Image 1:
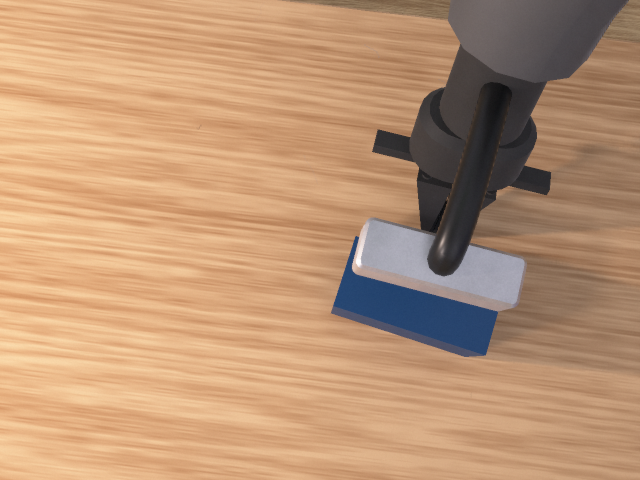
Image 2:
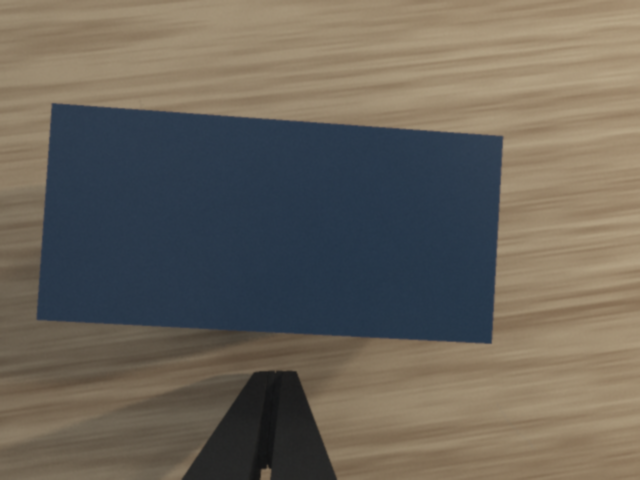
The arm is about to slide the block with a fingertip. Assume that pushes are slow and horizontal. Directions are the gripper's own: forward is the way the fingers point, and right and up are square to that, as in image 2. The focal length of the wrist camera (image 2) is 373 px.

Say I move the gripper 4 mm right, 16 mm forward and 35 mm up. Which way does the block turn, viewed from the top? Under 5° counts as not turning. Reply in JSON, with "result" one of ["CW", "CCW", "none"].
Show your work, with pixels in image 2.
The push goes from (275, 376) to (287, 256).
In image 2, it goes mostly up.
The center of mass is at (284, 230). Projected to the push's height, it's at (288, 233).
The push's line passes through the center of mass.
Pushing up, through the center of mass, slides it with almost no turn.
Answer: {"result": "none"}
